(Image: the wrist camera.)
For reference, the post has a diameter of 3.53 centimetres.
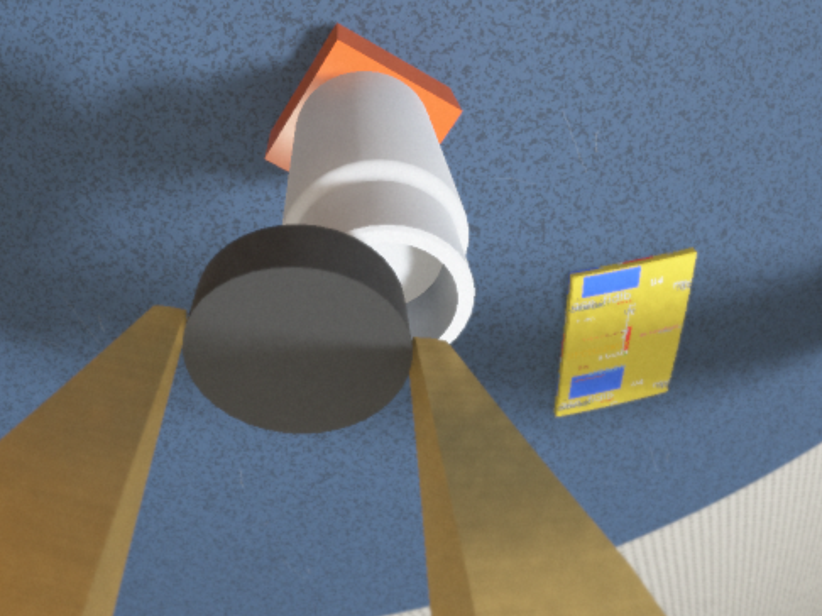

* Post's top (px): [381, 306]
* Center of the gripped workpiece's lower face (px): [300, 311]
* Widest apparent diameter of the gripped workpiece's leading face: 209 px
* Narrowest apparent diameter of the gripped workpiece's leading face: 160 px
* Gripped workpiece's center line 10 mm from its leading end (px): [297, 346]
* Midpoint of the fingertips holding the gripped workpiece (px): [299, 334]
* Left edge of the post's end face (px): [291, 308]
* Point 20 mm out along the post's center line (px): [389, 378]
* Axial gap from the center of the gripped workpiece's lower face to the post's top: 0.27 cm
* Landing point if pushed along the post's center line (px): [300, 303]
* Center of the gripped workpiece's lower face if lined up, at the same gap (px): [382, 314]

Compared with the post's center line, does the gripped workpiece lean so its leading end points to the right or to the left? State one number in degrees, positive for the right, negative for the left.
0

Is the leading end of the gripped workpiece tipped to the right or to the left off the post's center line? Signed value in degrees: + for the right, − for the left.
0

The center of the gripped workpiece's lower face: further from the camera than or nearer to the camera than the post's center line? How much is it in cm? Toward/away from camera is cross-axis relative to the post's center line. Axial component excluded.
Nearer, 0.12 cm

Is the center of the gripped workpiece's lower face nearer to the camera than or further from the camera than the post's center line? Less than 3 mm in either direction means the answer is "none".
none

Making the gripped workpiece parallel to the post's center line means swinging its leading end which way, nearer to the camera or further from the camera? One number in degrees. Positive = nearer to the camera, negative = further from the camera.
0
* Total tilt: 0°
